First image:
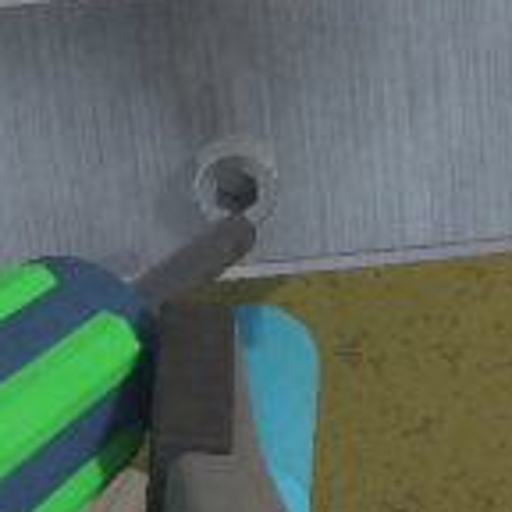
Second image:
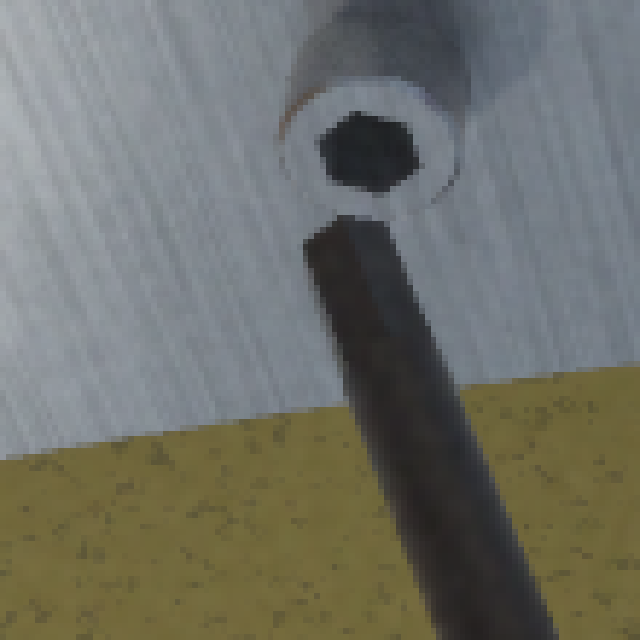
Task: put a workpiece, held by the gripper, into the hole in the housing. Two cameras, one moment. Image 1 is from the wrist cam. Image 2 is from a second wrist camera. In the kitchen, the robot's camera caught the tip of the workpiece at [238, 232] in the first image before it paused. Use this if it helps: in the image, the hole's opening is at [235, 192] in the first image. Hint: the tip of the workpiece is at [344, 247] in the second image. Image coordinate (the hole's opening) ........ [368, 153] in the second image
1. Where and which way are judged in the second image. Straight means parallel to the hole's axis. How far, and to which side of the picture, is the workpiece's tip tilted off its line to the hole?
21° to the left

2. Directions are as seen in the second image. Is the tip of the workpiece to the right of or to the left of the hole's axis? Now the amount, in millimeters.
0 mm

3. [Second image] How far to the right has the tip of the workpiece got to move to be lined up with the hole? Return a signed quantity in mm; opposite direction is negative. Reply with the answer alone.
0

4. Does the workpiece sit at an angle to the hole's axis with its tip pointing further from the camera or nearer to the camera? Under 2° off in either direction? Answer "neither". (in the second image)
neither

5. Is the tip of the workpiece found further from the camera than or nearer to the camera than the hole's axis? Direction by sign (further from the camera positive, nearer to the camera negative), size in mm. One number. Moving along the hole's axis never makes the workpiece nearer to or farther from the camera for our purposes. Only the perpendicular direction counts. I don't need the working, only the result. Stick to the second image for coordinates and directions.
-1

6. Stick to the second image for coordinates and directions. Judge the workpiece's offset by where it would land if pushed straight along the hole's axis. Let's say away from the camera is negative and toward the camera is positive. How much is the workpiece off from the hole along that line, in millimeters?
+1 mm

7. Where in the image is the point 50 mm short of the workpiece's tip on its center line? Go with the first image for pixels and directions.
[60, 365]

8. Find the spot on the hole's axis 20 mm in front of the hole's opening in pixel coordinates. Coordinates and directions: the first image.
[238, 254]

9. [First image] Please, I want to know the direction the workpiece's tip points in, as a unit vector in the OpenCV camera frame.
[0.41, -0.19, 0.89]

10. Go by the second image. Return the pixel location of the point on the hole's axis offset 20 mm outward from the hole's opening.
[330, 390]

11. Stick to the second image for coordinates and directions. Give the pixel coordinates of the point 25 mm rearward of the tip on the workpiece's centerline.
[478, 589]

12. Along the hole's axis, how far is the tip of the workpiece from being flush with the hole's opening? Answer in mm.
10 mm

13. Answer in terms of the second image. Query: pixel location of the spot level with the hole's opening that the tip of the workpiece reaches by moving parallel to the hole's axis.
[363, 134]

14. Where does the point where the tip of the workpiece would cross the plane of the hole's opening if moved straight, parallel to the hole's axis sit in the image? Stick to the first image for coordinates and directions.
[236, 202]
